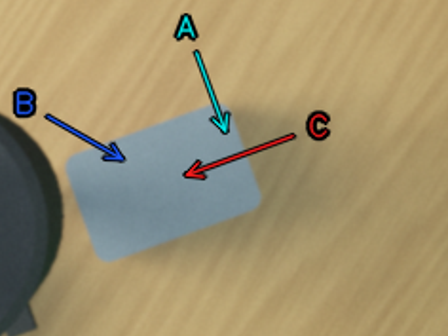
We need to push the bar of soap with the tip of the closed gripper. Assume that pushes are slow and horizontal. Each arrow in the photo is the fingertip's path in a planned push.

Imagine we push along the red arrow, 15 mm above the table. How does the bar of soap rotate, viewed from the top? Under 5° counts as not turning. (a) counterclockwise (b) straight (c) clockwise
b
